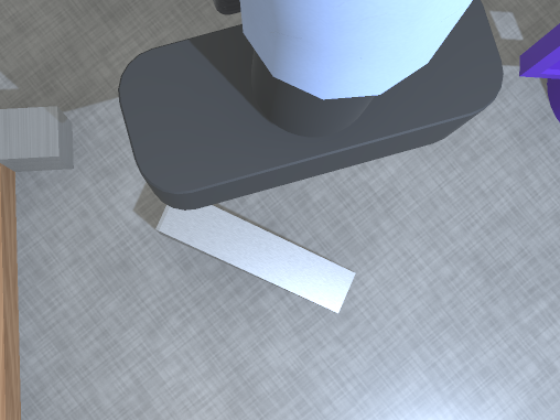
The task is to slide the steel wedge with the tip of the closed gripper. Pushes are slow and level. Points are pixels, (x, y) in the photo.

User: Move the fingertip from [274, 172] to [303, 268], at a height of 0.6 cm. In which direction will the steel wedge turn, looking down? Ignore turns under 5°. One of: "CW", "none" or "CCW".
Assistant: CW
